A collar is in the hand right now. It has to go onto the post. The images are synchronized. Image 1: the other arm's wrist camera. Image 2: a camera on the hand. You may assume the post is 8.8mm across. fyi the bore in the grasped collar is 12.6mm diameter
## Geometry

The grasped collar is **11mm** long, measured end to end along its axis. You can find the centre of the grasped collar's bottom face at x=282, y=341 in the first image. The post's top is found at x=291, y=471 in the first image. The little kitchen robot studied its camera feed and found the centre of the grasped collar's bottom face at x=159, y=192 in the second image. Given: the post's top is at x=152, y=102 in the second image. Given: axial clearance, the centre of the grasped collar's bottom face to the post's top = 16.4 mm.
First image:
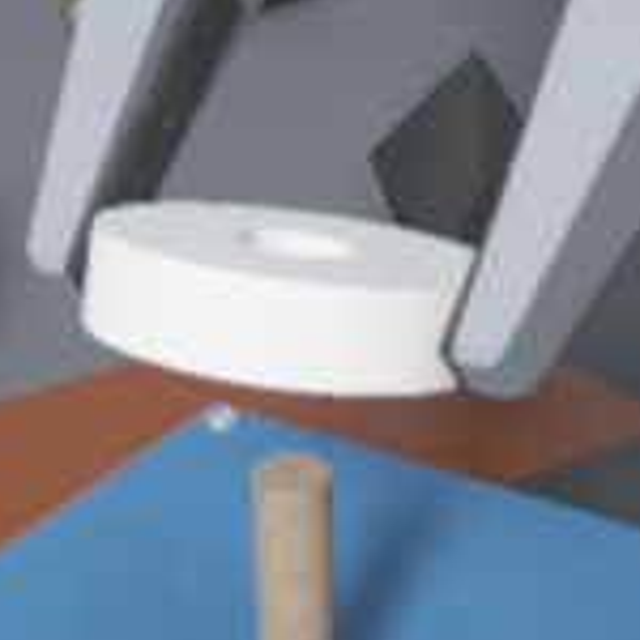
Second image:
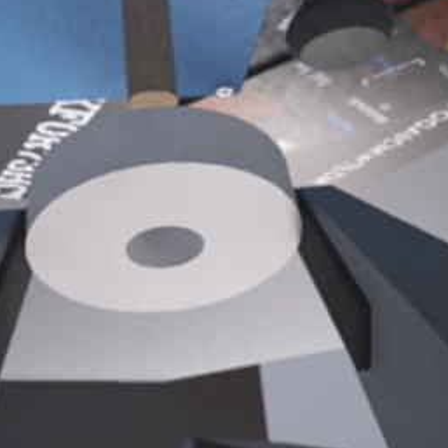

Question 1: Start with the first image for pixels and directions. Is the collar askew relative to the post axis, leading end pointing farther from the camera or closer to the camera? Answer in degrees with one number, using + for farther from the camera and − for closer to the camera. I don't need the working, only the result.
-13
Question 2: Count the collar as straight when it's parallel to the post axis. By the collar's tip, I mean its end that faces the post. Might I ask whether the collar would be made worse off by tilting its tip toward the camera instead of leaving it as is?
Yes
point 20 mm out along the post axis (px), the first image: x=285, y=308
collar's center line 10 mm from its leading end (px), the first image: x=294, y=250
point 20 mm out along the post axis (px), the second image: x=161, y=211
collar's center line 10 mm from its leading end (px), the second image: x=164, y=243
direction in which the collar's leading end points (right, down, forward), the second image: [-0.08, -0.77, 0.64]
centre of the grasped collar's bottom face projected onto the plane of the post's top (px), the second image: x=152, y=104
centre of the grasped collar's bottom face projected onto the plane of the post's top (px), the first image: x=287, y=474
